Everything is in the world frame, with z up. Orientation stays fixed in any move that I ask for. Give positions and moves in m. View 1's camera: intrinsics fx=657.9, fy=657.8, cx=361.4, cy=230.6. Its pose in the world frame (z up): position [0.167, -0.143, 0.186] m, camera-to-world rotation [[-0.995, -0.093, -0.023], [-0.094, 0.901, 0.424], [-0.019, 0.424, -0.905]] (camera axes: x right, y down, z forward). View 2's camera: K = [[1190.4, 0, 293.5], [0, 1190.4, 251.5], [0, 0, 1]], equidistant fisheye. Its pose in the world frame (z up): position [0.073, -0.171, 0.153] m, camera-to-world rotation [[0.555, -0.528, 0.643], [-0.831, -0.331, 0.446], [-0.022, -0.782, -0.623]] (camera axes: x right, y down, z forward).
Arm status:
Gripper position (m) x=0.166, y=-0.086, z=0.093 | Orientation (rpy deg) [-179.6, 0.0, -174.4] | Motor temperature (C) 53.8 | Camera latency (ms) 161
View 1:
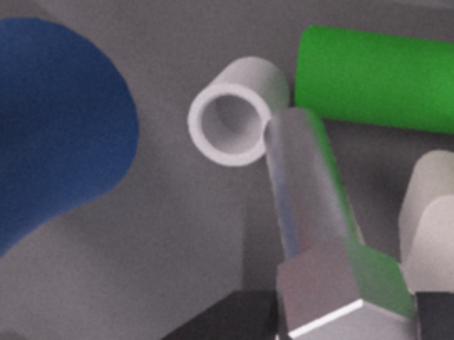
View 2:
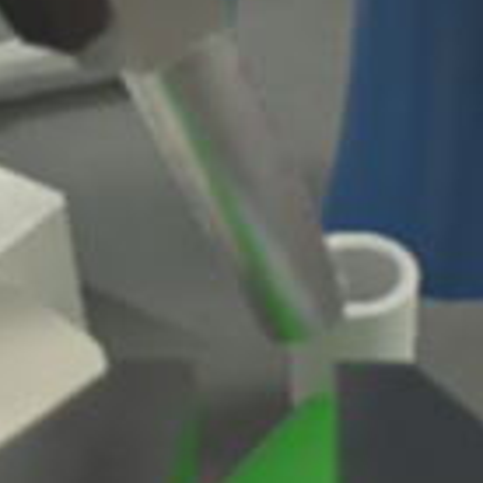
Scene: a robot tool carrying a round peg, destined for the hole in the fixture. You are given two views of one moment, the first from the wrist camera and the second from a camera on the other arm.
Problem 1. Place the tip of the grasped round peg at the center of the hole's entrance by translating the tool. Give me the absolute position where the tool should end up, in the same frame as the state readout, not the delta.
x=0.182, y=-0.085, z=0.088
